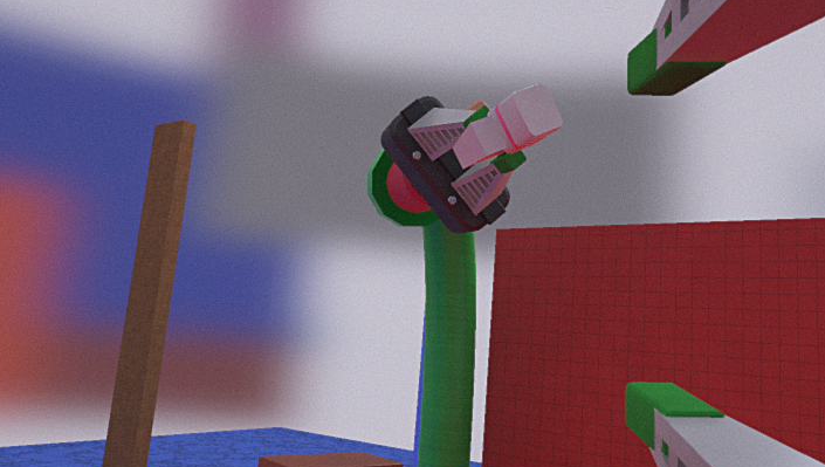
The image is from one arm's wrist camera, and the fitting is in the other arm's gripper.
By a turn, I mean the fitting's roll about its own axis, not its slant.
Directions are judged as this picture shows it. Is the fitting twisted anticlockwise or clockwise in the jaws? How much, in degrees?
Clockwise, 16°
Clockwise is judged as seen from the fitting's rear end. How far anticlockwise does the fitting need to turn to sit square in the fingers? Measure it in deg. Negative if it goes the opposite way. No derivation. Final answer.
-16
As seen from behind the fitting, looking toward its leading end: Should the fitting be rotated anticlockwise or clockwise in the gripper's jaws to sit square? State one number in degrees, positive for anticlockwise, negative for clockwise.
-16
